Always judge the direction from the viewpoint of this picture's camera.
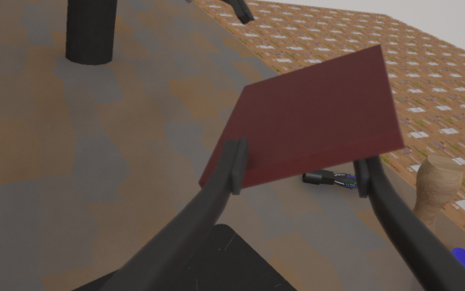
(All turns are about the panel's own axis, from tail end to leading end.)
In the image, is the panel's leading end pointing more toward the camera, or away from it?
Away
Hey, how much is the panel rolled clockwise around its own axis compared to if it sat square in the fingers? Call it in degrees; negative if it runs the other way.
-22
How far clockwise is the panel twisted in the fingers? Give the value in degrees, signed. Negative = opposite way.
-22
